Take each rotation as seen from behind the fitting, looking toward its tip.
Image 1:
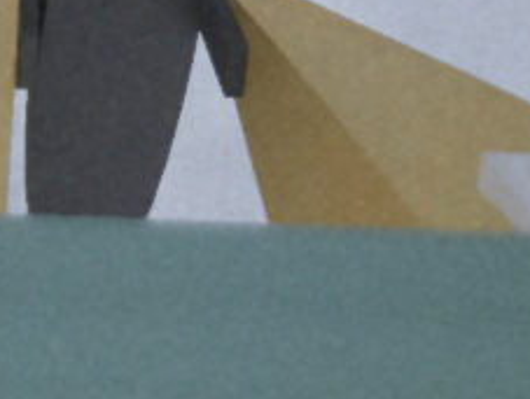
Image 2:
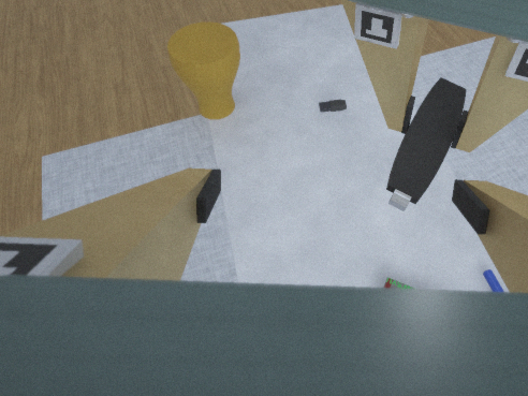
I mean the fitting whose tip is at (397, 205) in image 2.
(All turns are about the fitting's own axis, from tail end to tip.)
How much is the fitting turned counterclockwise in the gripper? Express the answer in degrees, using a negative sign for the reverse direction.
10
